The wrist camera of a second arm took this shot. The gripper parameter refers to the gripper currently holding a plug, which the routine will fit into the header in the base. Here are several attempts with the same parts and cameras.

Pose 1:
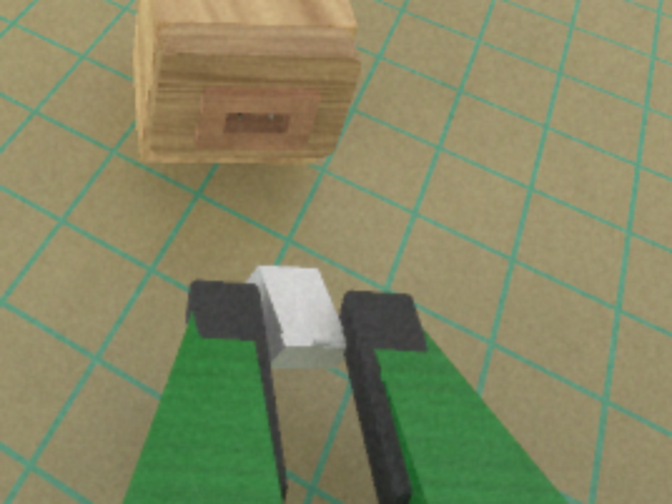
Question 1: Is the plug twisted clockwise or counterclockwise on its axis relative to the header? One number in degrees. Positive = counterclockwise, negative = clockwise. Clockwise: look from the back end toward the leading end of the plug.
-20
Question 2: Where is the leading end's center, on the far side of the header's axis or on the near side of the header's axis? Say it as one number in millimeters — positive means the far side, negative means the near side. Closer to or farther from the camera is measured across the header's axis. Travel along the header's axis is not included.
4.4
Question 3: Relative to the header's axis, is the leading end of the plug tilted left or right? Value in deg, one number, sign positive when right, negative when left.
-10
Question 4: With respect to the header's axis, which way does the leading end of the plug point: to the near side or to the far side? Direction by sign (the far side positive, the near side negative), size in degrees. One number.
-2

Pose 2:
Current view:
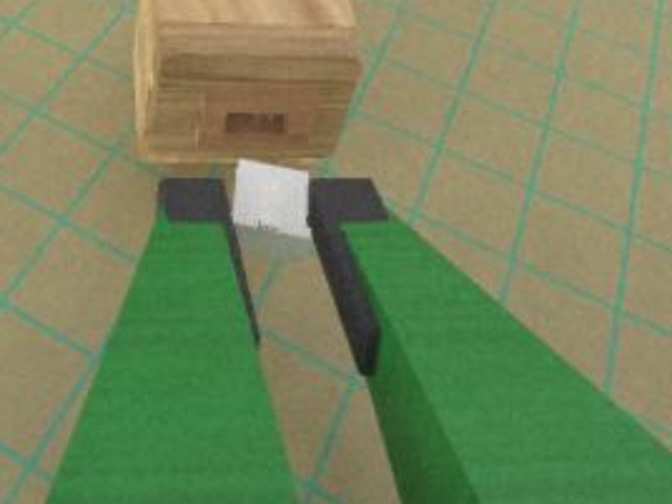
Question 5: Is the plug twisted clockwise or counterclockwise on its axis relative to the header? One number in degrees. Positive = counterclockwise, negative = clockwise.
0
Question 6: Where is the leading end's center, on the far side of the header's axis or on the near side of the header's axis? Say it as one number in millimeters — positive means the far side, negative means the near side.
-2.4
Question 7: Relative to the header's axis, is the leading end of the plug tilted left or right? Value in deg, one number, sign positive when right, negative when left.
12
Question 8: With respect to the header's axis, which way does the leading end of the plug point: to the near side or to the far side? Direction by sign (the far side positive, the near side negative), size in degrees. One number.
7

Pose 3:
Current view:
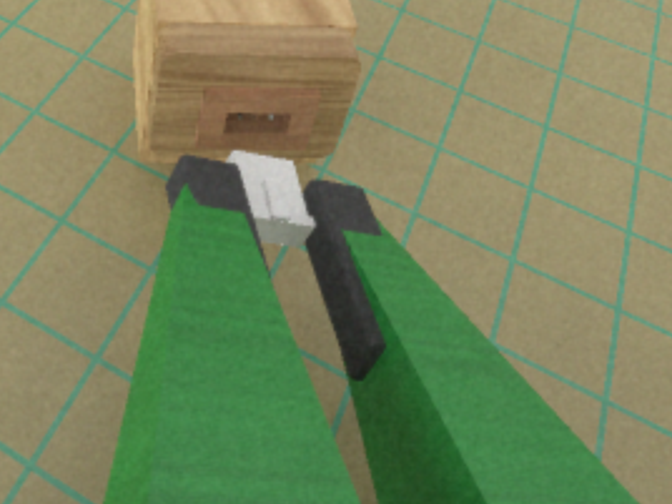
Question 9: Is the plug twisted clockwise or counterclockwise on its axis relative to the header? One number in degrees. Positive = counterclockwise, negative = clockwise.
-16
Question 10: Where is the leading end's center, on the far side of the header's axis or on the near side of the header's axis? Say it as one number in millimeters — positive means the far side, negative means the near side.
0.4
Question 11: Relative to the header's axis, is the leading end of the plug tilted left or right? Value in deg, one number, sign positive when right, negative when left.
-2
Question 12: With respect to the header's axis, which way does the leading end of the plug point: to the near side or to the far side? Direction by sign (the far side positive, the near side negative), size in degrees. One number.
0

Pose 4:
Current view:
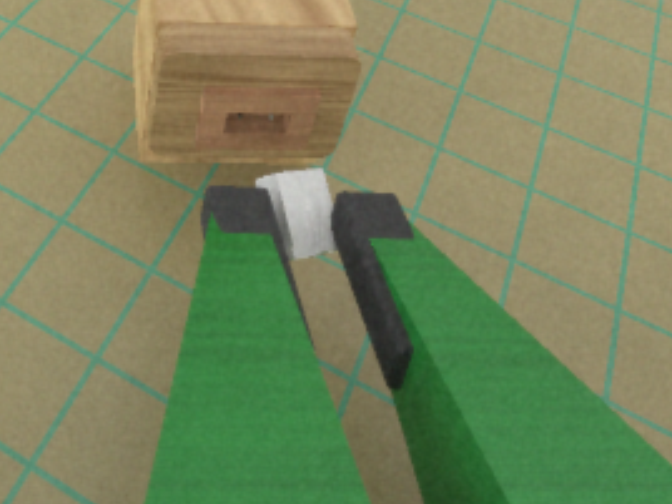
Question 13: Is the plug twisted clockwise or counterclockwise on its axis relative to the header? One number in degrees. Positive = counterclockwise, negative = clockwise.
-28
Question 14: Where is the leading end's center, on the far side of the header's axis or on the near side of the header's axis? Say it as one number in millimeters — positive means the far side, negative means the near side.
1.3
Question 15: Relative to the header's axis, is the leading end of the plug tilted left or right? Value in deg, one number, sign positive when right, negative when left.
-2
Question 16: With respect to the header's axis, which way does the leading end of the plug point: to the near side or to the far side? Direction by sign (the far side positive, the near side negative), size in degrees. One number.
-31

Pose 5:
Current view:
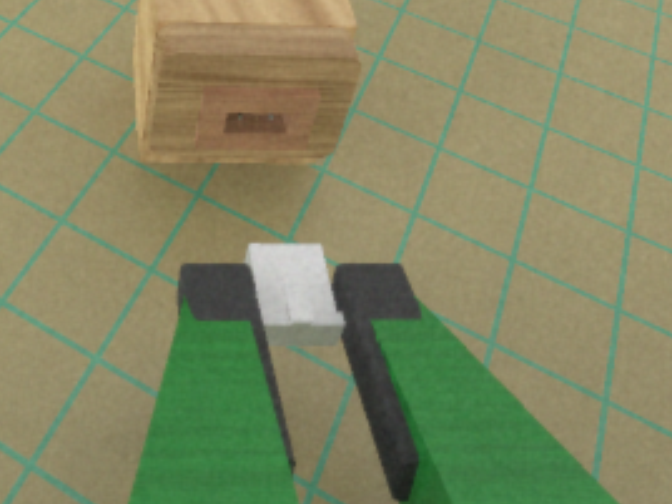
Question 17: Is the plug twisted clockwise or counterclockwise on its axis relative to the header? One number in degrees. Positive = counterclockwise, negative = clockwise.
0
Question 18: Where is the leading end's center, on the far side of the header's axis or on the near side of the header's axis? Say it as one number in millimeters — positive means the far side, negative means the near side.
0.0
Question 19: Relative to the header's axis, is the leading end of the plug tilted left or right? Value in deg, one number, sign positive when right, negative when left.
0
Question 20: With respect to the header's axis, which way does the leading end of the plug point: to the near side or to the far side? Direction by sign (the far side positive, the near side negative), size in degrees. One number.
0

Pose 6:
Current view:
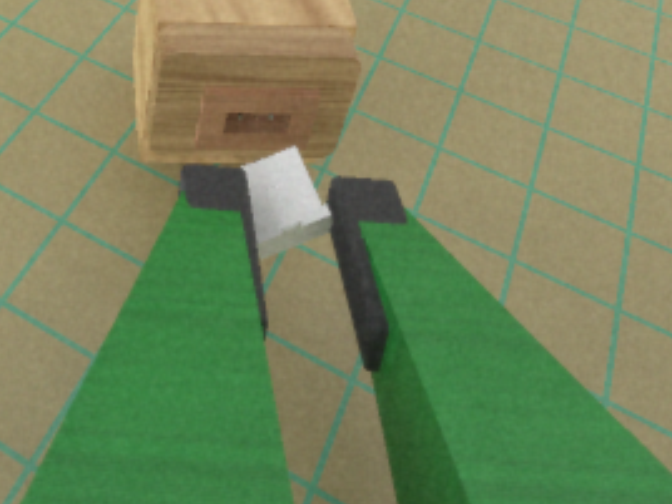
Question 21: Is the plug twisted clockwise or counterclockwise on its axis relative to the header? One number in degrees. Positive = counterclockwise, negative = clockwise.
22
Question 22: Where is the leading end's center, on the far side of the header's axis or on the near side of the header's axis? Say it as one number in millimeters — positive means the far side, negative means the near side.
-2.3
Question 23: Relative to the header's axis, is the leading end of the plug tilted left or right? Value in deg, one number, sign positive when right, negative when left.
-10
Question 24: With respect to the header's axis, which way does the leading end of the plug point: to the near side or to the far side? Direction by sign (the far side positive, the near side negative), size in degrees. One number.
-8

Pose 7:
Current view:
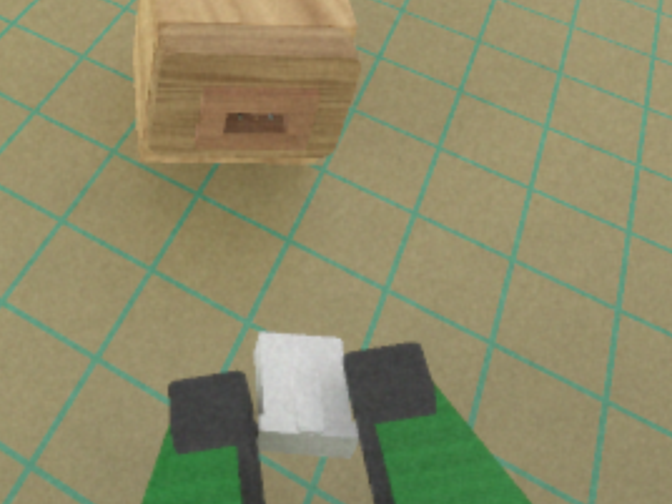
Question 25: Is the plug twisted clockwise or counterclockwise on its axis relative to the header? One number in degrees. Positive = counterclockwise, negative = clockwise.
1
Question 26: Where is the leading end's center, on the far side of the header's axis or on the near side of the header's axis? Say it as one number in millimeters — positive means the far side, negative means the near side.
-3.3
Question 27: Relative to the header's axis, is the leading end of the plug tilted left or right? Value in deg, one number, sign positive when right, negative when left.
6
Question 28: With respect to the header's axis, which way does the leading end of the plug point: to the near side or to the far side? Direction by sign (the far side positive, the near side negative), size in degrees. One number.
2
